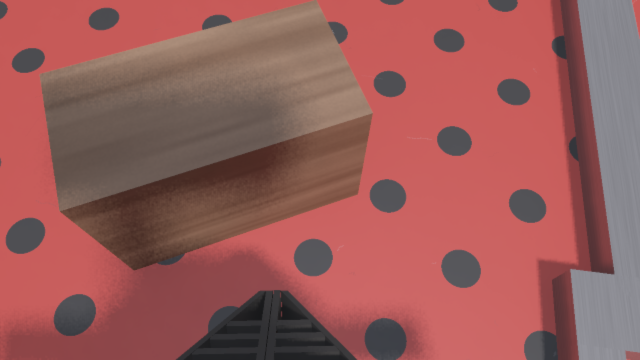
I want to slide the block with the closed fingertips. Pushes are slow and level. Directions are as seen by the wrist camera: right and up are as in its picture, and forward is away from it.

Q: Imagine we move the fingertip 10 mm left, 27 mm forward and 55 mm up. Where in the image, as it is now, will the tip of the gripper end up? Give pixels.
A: (248, 105)

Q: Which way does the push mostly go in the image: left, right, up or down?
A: up

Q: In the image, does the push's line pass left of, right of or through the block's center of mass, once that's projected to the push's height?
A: Right of it

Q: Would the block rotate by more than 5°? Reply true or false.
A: true
